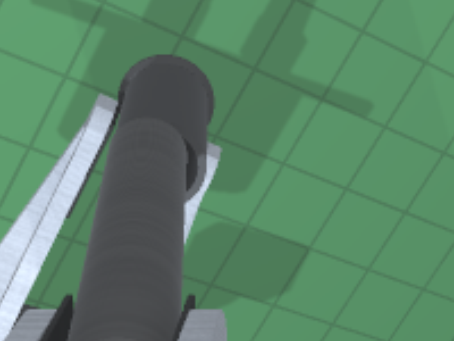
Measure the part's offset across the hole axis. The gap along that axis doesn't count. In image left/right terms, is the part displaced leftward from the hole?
Yes

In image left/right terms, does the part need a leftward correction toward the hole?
No

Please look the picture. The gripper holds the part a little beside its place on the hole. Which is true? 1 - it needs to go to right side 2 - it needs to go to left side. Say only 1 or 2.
1

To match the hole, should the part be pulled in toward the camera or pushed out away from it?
Pushed out

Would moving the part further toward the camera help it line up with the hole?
No
